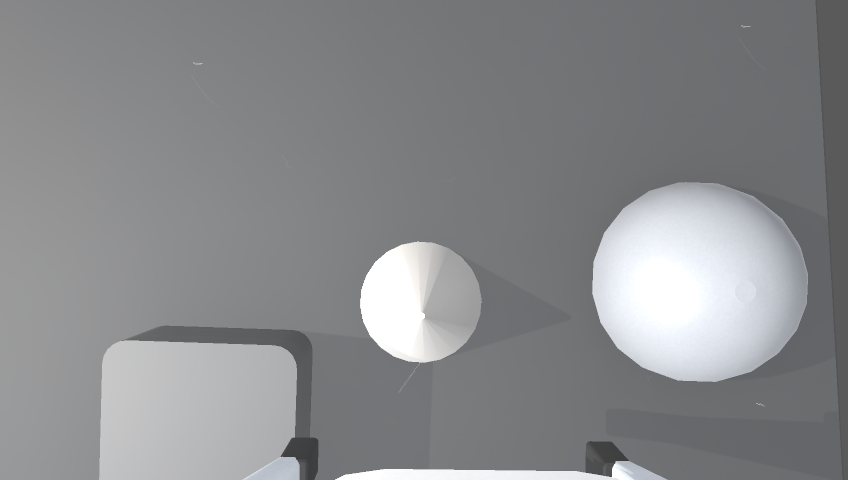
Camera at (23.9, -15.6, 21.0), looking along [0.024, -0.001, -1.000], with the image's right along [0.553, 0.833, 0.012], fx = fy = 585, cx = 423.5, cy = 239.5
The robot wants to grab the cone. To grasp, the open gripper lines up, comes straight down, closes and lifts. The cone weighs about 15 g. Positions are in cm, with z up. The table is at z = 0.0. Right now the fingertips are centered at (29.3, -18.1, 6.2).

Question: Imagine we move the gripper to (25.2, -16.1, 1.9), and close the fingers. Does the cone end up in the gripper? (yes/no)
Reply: no

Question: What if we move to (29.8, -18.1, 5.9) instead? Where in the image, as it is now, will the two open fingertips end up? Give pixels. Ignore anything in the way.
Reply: (332, 470) and (594, 473)
